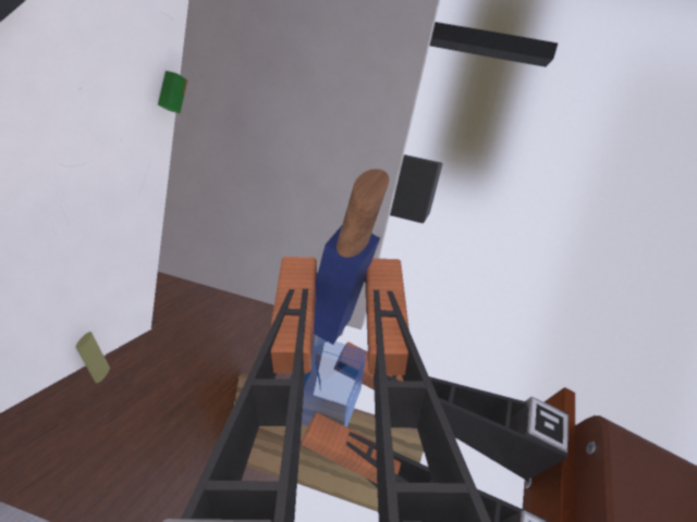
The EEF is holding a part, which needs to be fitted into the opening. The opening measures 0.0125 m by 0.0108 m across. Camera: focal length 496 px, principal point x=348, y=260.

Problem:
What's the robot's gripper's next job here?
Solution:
Tilt the part's rear end 9 deg left and 4 deg away from the camera, pivoting on its tip. Twist it 8 deg counterclockwise, as seen from its rear end. Move the part 1.9 mm right and 3.5 mm away from the camera. Then guide it straight in.
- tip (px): x=324, y=334
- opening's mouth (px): x=328, y=366
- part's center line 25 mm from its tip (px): x=339, y=283
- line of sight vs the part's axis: 36 deg
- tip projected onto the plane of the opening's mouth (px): x=322, y=374
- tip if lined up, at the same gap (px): x=330, y=326
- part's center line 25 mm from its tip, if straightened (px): x=325, y=278
